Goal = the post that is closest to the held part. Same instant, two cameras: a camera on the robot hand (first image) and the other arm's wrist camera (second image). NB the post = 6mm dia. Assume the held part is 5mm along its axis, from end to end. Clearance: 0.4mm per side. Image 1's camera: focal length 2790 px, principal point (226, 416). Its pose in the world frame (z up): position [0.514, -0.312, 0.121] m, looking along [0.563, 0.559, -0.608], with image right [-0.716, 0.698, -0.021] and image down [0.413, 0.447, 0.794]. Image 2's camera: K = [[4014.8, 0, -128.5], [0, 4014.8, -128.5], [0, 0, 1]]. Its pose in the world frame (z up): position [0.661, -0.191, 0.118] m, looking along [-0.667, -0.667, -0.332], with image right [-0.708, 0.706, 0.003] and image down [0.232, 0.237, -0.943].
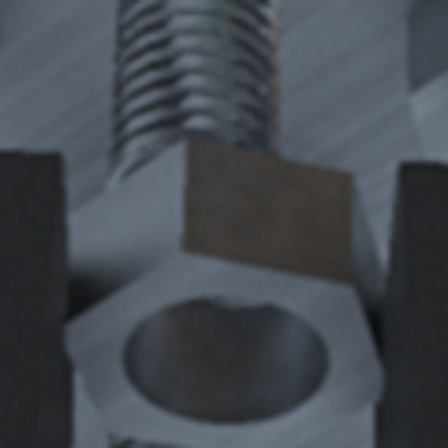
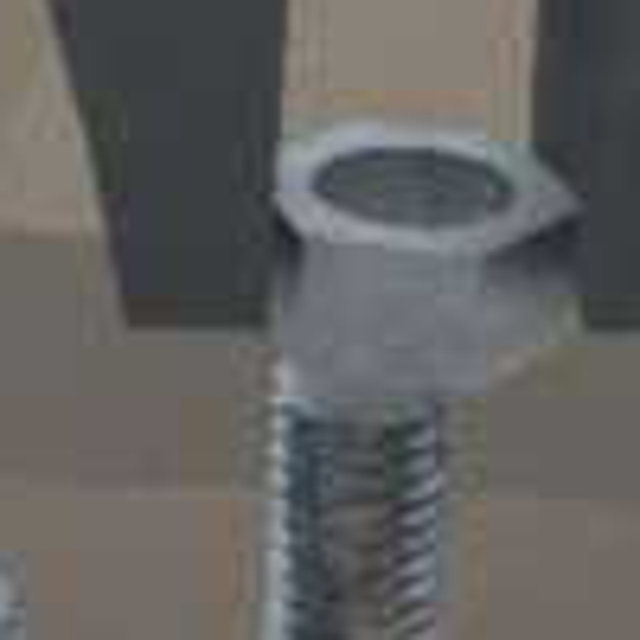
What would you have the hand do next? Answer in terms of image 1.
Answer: Shift the held part 1.3 mm left. Then slide it straight on.
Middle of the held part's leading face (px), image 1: (229, 242)
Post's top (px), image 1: (192, 204)
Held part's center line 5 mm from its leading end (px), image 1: (226, 360)
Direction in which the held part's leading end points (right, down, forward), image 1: [0.02, -0.79, 0.61]
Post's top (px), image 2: (364, 374)
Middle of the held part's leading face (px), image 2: (405, 328)
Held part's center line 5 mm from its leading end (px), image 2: (412, 189)
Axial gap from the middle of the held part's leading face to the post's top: 1.7 mm
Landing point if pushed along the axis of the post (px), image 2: (402, 374)
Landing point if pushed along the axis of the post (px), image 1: (230, 204)

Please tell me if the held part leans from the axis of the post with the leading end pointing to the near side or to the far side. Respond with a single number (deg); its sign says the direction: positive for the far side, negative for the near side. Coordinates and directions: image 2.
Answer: 0
